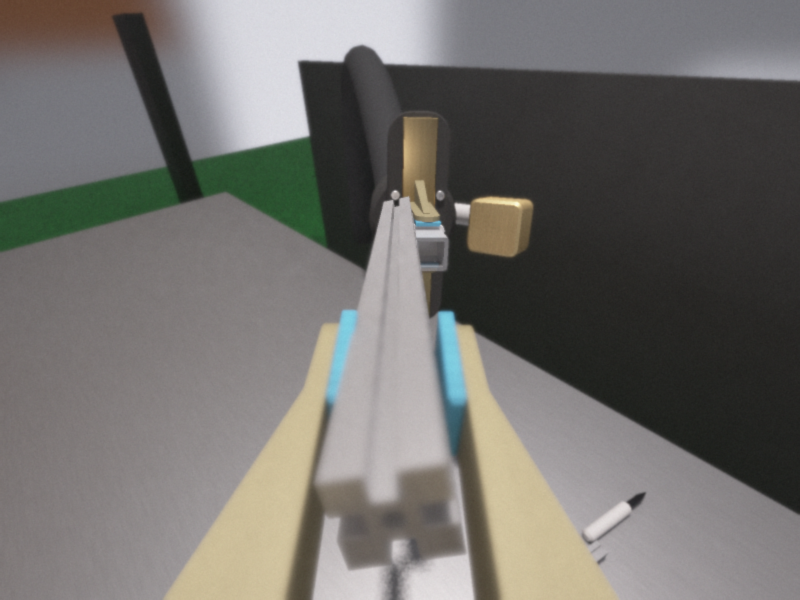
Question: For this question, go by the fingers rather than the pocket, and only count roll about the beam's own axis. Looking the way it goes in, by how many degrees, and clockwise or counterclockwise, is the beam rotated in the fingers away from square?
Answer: It's rotated 13° counterclockwise away from square.
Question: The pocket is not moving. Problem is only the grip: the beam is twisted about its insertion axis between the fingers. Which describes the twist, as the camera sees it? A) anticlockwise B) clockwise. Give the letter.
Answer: A
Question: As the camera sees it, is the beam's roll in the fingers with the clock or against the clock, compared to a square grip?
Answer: against the clock
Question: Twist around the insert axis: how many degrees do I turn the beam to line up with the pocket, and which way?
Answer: 13°, clockwise
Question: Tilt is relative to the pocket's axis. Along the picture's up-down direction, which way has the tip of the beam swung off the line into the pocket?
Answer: Upward
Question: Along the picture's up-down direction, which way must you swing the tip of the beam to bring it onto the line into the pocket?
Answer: Downward
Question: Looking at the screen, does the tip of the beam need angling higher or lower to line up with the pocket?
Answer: Lower
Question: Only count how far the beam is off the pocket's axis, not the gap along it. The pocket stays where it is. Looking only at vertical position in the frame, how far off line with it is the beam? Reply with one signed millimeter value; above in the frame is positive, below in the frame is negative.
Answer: +17.6 mm
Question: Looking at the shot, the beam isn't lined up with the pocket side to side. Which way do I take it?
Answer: Right
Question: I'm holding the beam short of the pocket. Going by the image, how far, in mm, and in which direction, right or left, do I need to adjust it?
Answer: 13.3 mm, right
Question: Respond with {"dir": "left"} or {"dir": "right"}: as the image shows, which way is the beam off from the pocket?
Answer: {"dir": "left"}
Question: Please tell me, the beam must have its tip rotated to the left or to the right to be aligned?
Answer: To the left.
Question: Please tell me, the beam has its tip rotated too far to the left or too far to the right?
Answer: Too far to the right.
